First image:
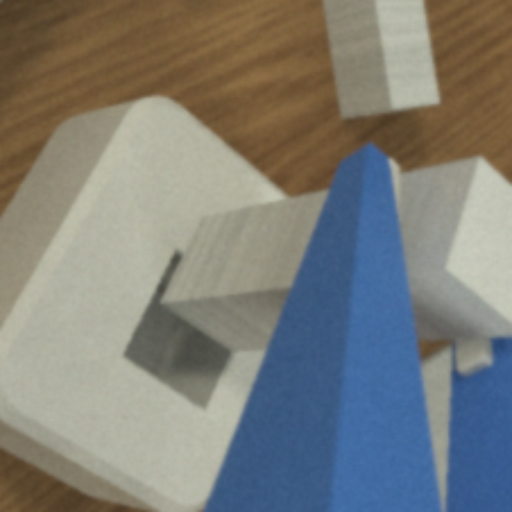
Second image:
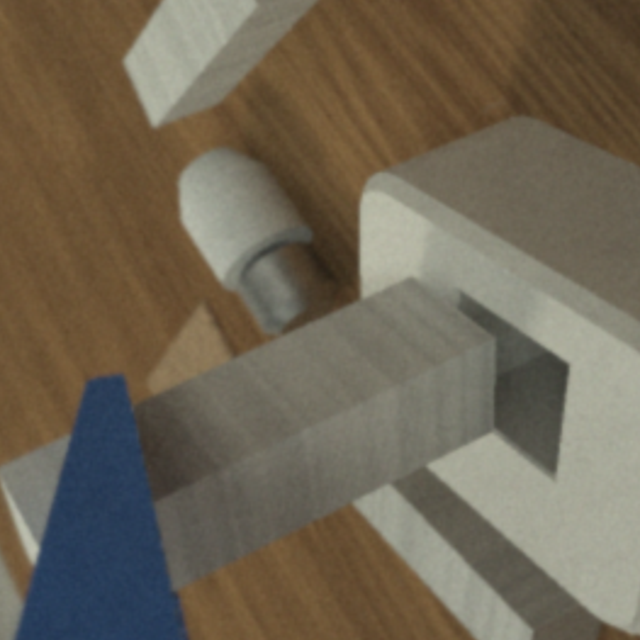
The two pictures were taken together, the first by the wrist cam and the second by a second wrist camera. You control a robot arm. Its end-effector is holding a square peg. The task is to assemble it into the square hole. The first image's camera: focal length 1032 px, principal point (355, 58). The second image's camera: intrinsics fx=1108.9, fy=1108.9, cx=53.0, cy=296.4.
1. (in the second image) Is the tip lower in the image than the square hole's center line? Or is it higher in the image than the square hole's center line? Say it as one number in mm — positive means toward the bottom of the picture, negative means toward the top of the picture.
-5.8
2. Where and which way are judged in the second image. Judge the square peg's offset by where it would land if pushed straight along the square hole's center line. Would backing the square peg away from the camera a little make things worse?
Yes
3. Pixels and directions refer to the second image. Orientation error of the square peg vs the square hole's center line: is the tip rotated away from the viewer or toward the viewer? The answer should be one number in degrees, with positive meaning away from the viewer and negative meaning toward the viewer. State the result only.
-4
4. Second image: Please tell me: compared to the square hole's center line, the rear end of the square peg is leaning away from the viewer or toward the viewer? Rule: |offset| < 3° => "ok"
away
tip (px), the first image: (216, 284)
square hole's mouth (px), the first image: (192, 330)
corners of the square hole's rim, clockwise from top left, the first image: (177, 251), (252, 307), (207, 409), (124, 355)
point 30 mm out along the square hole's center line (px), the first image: (328, 333)
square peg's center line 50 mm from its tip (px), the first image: (460, 250)
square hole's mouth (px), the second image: (504, 382)
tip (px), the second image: (452, 352)
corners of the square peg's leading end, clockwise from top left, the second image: (412, 275), (495, 338), (493, 431), (416, 365)
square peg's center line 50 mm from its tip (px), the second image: (86, 528)
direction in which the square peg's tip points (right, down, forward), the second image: [0.90, -0.39, 0.18]
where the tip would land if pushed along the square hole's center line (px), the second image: (458, 349)
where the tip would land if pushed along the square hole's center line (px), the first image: (213, 284)
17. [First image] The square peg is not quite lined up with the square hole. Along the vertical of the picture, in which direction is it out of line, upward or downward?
Upward
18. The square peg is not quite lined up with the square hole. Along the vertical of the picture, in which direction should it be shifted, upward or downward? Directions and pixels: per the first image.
Downward
